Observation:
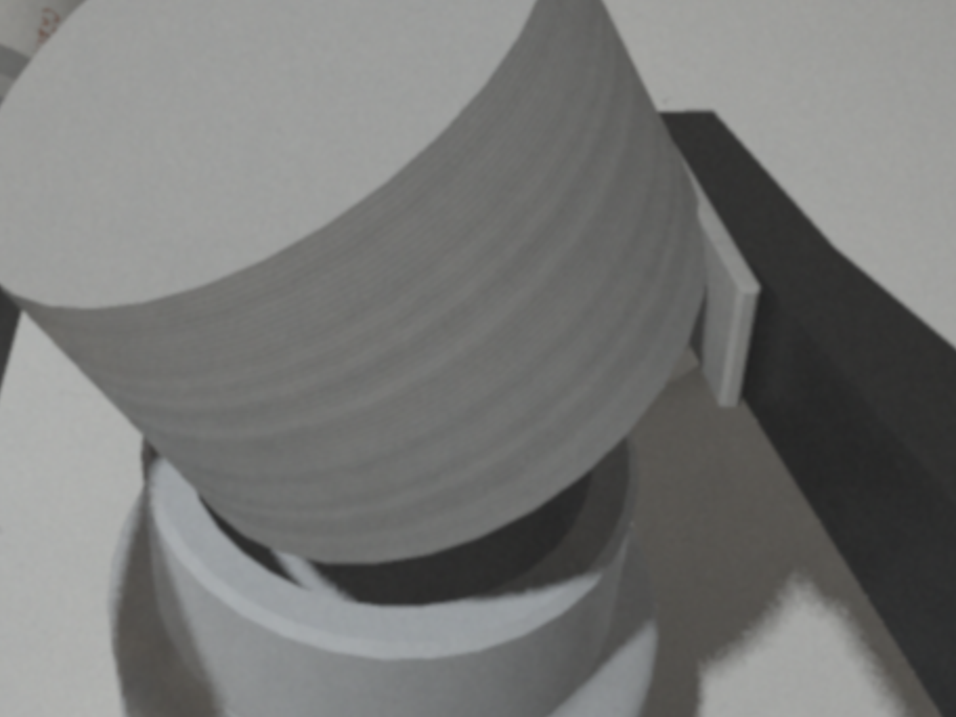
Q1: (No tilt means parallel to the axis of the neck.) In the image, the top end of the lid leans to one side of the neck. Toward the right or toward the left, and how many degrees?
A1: Toward the left, 28°
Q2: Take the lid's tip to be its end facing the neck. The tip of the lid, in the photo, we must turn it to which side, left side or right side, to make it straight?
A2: left
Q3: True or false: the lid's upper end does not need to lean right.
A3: false
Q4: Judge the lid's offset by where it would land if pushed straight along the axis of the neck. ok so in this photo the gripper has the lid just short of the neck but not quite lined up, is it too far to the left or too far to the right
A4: too far to the right
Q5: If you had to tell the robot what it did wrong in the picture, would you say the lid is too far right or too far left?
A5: I'd say it's too far right.
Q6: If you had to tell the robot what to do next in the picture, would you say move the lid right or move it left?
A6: I'd say move it left.
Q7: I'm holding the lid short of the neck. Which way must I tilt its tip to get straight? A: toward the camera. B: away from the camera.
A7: A
